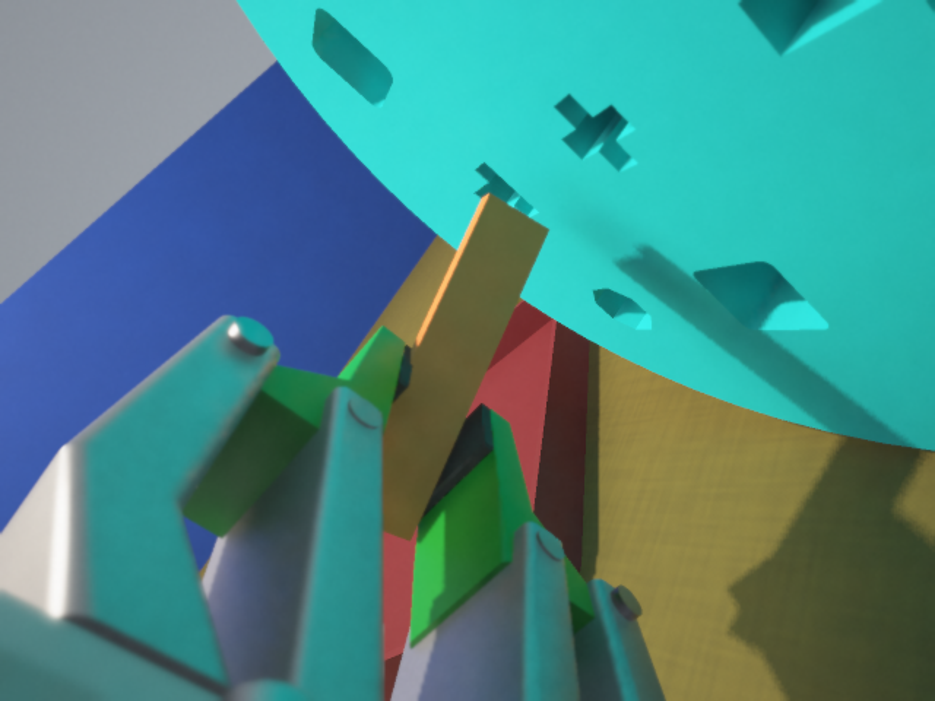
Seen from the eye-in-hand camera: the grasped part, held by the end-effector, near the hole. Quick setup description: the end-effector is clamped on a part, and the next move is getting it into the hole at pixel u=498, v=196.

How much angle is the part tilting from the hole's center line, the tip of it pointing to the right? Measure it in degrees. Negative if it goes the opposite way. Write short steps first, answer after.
Tip at (506, 219)
50 mm back along its center line: (392, 465)
If it were straight, that would be at (342, 438)
The difference has a component of 57.0 px to the right
At about 5.71 px/mm, that's 57.0 / 5.71 = 10.0 mm
Its back end leans asin(10.0 / 50) = 12° that way, so its tip points to the left
So: -12
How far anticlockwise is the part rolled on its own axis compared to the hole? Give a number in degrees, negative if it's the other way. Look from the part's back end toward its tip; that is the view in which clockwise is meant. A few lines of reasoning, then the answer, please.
Across its tip, its midline runs from (477, 201) to (534, 235)
Matched to the hole, that would run from (477, 201) to (534, 235)
So it's rolled about 0°
So: 0
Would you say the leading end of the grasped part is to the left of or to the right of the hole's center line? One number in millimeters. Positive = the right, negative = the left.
4.0
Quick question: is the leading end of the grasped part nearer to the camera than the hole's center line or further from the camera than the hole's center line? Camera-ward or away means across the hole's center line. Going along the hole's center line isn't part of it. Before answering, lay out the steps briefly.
Tip at (506, 219), hole at (498, 196)
Gap along the axis ≈ 9.0 mm
Pushed straight in, it lands at (532, 183)
Its miss has a component of 31.5 px nearer to the camera
Scale that way ≈ 2.2 px/mm
Offset = 31.5 / 2.2 = 14.3 mm
So: Nearer
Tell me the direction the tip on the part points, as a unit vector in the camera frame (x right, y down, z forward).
[0.41, -0.90, 0.13]
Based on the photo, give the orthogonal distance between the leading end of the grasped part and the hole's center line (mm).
14.9
